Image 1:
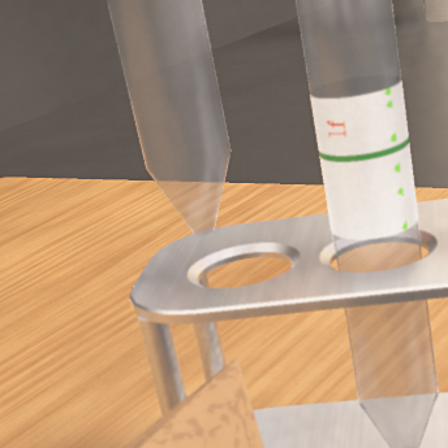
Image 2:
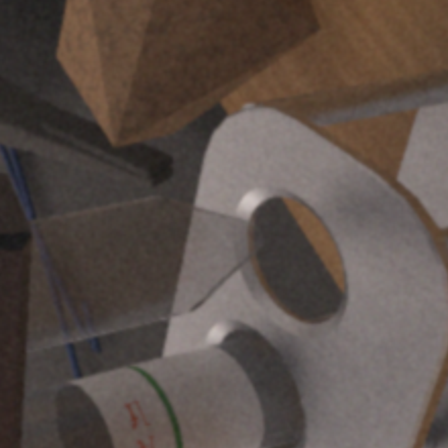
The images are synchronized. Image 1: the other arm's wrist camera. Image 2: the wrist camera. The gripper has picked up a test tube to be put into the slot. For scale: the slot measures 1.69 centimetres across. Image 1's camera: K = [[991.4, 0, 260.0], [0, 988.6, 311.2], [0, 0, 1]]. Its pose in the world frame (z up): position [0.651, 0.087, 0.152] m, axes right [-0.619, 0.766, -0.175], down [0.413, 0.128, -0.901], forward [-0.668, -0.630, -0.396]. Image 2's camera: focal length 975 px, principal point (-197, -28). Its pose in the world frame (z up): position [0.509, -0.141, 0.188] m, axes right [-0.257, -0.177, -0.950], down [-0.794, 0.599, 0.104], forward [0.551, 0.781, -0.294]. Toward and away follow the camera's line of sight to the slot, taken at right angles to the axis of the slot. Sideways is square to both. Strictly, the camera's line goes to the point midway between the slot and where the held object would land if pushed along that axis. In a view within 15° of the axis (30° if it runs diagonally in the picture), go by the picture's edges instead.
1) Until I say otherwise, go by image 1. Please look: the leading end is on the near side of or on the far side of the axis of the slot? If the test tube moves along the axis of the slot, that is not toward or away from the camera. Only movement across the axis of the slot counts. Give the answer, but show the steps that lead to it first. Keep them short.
Image 1: leading end at (204, 231), slot at (243, 264)
Image 2: leading end at (252, 235), slot at (286, 260)
Let g be the gap along the axis, d the offset away from image 1's camera, and s the offset to the right in image 1
s ≈ -5.6 mm
In image 1 it looks 6.9 mm out along the axis: 0.94 g + 0.35 d + 0.01 s = 6.9
In image 2 it looks 2.7 mm out along the axis: 0.77 g - 0.53 d + 0.35 s = 2.7
Solving: g = 6.9 mm, d = 1.3 mm
=> far side
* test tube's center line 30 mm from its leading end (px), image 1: (166, 58)
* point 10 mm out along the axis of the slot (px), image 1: (233, 210)
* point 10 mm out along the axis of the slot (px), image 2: (225, 275)
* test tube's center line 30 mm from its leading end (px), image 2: (52, 279)
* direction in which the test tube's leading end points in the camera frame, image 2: [0.95, -0.10, 0.29]
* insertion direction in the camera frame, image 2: [0.95, -0.10, 0.29]
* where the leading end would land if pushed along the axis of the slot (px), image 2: (295, 226)
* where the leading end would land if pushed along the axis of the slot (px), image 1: (211, 268)

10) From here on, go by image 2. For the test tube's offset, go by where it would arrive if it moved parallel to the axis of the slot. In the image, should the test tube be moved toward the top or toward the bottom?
Bottom

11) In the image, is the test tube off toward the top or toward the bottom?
Top
